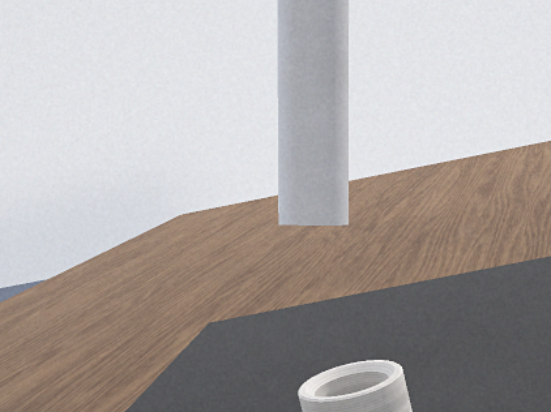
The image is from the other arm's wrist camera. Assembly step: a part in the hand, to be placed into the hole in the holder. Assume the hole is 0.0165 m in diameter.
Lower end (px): (313, 224)
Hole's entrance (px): (349, 378)
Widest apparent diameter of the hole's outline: 77 px
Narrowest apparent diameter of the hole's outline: 23 px
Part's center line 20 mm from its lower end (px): (313, 132)
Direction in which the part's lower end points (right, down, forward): [-0.01, 0.99, 0.10]
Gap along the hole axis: 32 mm
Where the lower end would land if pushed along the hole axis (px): (346, 361)
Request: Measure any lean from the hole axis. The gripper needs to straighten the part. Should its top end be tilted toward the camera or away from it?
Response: toward
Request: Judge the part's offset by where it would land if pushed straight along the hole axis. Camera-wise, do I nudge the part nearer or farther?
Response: nearer
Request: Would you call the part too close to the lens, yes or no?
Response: No
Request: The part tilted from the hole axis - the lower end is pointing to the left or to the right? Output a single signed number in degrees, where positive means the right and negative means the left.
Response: -14
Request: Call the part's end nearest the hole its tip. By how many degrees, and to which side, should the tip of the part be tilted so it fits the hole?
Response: 14° to the right
